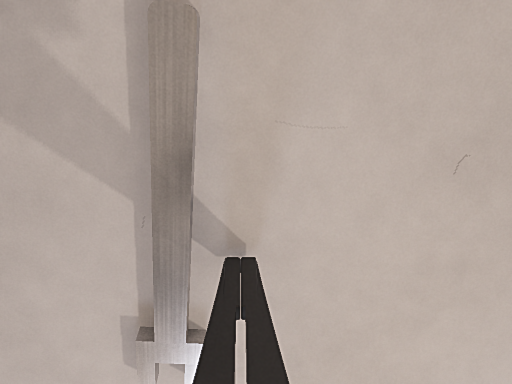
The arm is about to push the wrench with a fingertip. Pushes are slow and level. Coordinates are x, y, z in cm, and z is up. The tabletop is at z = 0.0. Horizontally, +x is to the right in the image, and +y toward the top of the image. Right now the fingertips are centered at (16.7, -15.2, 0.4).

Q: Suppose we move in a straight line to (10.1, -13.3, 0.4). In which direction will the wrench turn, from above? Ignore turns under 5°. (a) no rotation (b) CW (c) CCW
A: c
